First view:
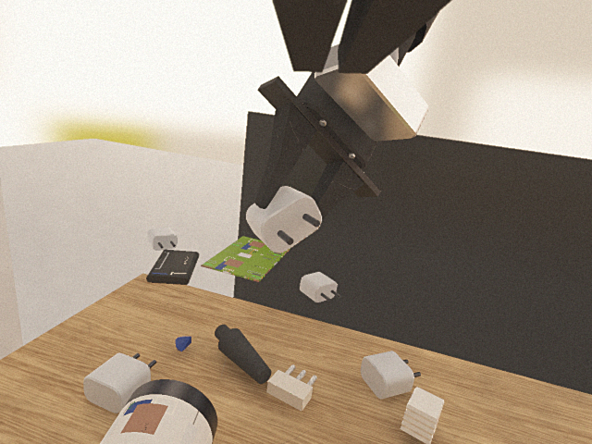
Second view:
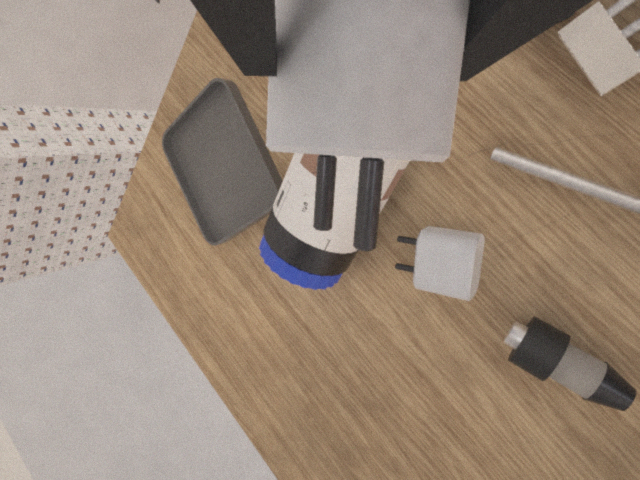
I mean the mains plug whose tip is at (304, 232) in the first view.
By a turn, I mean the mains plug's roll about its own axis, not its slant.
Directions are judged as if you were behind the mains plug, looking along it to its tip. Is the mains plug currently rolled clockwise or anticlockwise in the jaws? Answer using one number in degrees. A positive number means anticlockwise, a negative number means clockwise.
19
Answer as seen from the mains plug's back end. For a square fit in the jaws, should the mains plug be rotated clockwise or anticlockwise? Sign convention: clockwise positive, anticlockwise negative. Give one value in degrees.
19
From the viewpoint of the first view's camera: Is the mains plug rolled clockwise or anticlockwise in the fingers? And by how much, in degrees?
clockwise, 19 degrees
